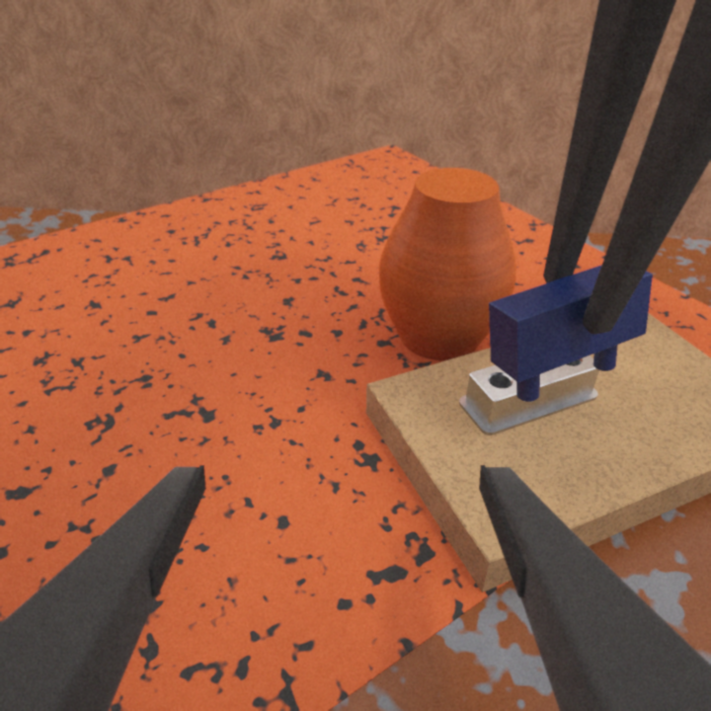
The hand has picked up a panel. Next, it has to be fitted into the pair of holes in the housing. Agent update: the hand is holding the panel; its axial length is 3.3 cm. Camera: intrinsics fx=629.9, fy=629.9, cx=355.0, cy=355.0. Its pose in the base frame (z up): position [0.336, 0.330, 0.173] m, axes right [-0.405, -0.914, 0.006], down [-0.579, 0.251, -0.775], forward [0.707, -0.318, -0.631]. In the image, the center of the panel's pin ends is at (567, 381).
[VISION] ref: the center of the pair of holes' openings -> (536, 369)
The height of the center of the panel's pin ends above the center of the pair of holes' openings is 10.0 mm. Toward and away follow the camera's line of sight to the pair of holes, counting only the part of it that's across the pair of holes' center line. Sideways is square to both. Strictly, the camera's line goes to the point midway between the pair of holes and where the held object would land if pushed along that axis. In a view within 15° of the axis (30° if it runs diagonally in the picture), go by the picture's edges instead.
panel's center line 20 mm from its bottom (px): (569, 326)
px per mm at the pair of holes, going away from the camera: 1.8
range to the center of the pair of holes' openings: 22.9 cm
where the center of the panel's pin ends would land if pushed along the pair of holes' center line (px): (560, 404)
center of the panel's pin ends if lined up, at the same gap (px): (541, 346)
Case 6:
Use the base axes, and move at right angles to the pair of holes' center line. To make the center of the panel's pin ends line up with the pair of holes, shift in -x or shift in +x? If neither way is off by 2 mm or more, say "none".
+x
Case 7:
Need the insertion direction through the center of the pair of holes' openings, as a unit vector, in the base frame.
[0.00, 0.00, -1.00]
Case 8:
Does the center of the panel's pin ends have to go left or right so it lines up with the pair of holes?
left
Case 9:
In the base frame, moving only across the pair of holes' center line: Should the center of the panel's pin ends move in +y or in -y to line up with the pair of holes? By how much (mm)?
3.4 mm -y
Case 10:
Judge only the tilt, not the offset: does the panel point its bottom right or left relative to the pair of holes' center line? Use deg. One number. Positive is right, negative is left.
11
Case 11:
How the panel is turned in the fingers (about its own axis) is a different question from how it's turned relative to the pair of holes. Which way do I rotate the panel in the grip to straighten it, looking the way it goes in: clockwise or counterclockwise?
clockwise
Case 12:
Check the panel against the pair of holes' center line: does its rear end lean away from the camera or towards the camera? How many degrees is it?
4 deg away
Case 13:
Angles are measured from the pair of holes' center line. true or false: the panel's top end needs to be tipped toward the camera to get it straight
true
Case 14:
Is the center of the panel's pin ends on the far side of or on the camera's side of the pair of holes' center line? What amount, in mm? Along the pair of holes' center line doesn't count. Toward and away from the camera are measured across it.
14.7 mm to the camera's side
